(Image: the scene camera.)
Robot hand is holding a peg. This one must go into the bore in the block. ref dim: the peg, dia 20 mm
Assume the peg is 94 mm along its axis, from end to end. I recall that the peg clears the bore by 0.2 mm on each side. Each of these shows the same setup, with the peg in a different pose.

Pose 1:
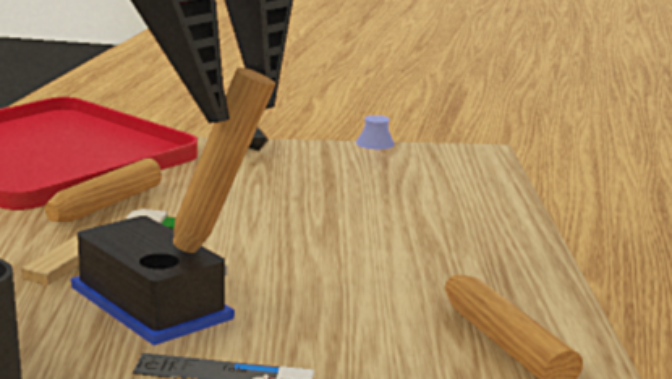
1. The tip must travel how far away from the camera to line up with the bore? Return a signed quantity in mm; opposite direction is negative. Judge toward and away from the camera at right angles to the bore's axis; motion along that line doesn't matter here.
-12.7
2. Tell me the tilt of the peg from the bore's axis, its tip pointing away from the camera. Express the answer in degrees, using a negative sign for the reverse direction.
-1

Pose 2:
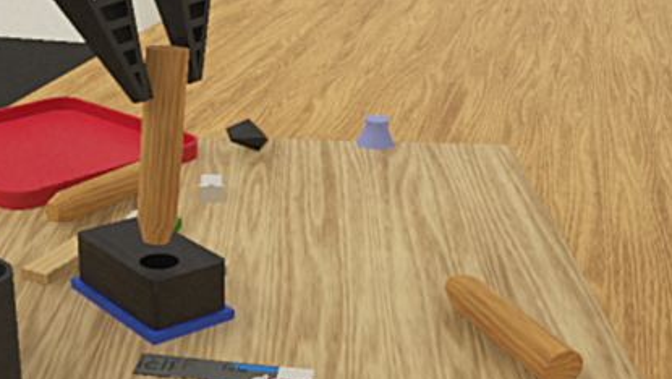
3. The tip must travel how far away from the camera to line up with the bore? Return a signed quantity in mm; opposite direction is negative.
+1.2
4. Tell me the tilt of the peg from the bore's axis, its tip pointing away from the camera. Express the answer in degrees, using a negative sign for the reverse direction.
-5
